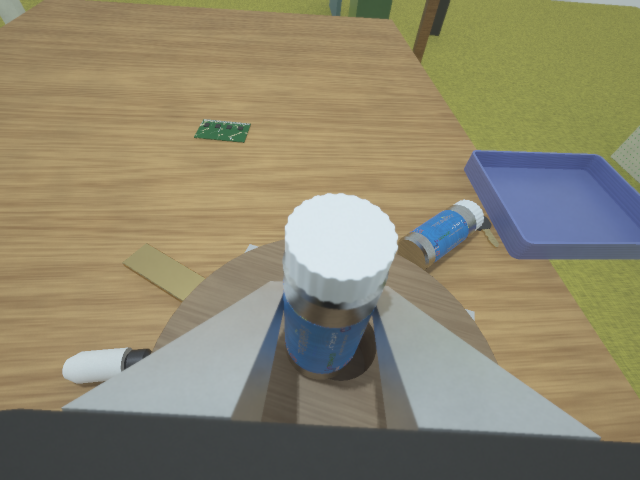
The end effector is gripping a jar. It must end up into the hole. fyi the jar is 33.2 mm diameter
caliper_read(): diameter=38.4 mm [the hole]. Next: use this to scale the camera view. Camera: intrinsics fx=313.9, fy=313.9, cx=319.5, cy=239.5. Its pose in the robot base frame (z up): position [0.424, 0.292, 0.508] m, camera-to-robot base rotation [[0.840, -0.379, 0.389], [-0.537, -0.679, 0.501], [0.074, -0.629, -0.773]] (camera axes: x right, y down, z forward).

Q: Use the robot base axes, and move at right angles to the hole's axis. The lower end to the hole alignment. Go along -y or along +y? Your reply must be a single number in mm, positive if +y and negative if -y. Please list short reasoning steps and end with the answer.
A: Move right ≈ 8.4 mm, along [0.67, -0.74, 0.00]
Move farther from the camera ≈ 5.6 mm, along [0.74, 0.67, 0.00]
y: 8.4 × -0.74 + 5.6 × 0.67 = -2.5 mm
=> -2.5

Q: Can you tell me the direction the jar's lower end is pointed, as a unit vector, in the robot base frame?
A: [0.00, 0.00, -1.00]

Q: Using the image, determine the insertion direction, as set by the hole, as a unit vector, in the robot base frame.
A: [0.00, 0.00, -1.00]

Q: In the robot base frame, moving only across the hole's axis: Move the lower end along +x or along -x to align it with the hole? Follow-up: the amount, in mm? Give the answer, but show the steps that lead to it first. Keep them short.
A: Move right ≈ 8.4 mm, along [0.67, -0.74, 0.00]
Move farther from the camera ≈ 5.6 mm, along [0.74, 0.67, 0.00]
x: 8.4 × 0.67 + 5.6 × 0.74 = 9.8 mm
=> +x, 9.8 mm

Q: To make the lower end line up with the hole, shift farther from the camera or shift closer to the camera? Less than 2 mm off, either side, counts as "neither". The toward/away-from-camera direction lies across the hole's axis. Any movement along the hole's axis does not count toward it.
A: Farther
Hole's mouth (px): (338, 340)
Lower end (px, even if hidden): (319, 344)
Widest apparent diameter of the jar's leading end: 60 px
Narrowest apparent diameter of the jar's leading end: 58 px
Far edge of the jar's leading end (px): (326, 317)
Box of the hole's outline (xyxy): [300, 305, 376, 380]
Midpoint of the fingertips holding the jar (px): (328, 287)
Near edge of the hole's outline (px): (329, 379)
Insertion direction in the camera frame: [-0.07, 0.63, 0.77]
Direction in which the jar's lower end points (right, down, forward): [-0.07, 0.63, 0.77]
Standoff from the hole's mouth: 1.8 mm
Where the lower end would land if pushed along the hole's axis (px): (319, 346)
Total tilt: 0°
